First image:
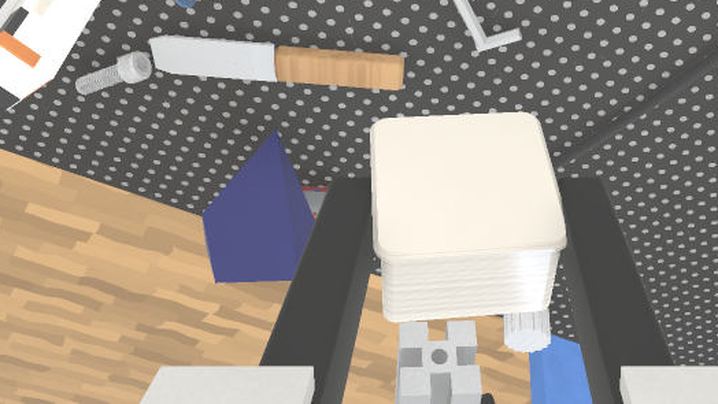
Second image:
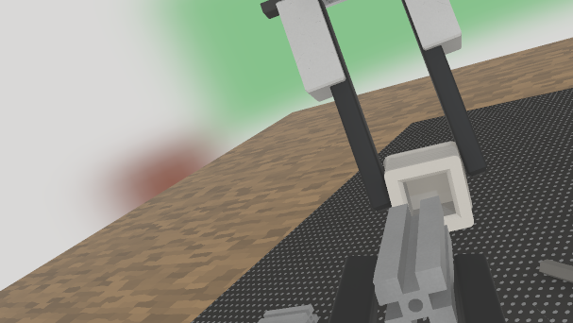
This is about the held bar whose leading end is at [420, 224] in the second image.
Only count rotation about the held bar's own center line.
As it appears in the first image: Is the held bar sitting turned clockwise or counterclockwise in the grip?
clockwise
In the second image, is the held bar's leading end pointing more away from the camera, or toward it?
away
